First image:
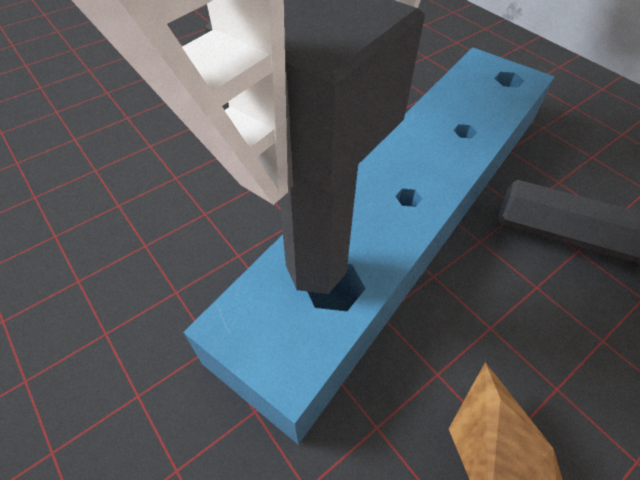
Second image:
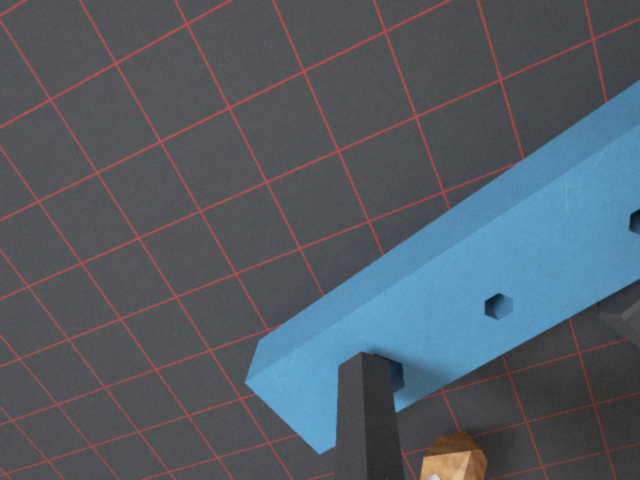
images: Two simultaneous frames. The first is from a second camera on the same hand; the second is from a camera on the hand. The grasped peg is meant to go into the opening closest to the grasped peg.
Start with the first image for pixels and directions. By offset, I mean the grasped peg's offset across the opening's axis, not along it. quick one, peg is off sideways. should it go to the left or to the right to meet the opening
to the right
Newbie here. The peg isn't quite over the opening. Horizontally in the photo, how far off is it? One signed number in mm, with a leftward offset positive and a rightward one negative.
+5 mm
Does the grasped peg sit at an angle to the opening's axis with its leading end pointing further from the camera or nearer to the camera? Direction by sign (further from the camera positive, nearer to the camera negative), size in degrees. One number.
-1
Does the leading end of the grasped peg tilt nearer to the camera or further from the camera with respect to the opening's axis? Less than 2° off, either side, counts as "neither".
neither
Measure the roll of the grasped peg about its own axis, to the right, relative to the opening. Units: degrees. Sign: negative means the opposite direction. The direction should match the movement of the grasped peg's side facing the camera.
0
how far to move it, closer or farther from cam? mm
closer, 3 mm
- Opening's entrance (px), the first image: [334, 285]
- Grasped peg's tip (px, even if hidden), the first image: [316, 271]
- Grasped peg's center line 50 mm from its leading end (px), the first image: [316, 114]
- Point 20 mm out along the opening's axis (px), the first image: [336, 240]
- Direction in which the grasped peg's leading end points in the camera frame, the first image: [-0.01, 0.60, 0.80]
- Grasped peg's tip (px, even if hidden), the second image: [365, 372]
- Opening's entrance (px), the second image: [378, 377]
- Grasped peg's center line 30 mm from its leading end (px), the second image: [369, 461]
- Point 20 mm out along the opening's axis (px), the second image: [382, 431]
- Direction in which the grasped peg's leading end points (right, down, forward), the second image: [0.06, -0.37, 0.93]
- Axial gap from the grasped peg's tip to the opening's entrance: 3 mm
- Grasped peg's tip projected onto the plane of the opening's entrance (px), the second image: [364, 366]
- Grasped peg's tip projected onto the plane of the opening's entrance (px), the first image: [316, 276]
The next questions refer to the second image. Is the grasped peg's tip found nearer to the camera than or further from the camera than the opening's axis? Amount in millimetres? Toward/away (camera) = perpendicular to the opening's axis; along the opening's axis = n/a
Nearer, 4 mm
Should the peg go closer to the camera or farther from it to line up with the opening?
Farther
